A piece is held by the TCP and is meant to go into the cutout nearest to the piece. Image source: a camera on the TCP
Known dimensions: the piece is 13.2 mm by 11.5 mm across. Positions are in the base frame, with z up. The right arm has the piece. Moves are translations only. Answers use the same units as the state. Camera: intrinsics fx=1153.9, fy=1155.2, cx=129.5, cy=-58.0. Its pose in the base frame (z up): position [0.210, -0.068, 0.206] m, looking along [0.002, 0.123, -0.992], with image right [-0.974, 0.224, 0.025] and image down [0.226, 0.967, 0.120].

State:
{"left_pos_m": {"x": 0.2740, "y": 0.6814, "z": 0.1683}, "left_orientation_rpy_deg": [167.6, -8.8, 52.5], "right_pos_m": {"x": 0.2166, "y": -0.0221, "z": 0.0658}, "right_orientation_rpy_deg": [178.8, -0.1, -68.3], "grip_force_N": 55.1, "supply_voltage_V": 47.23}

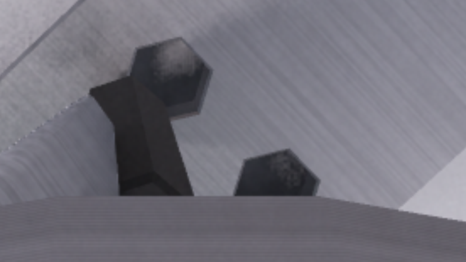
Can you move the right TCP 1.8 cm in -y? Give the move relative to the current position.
{"x": 0.0000, "y": -0.0180, "z": 0.0000}
